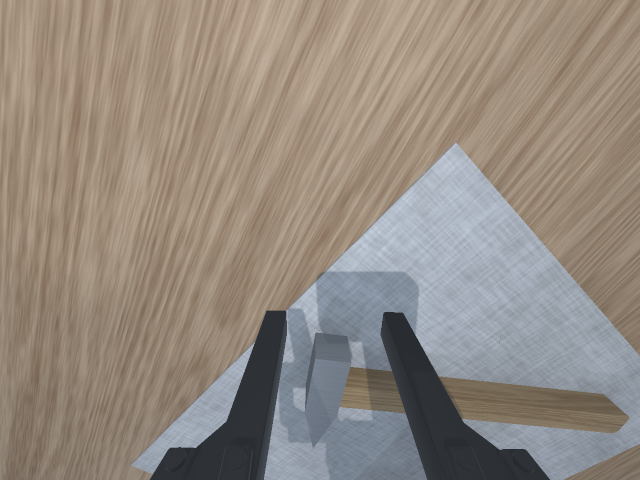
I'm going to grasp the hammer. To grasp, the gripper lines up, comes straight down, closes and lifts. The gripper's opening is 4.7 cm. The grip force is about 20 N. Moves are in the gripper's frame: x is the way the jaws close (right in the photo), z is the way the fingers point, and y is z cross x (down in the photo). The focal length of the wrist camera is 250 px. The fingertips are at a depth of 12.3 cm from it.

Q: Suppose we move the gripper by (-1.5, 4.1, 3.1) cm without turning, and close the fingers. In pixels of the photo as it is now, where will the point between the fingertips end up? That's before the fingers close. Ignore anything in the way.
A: (306, 341)

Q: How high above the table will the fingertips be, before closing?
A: 0.7 cm

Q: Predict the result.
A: A finger hits the hammer on the way in.

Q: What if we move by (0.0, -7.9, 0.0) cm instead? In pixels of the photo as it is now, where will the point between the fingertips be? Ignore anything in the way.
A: (343, 156)

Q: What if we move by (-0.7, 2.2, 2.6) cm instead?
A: (319, 322)

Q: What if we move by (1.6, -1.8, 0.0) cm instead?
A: (371, 292)

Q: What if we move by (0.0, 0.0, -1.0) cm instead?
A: (335, 337)
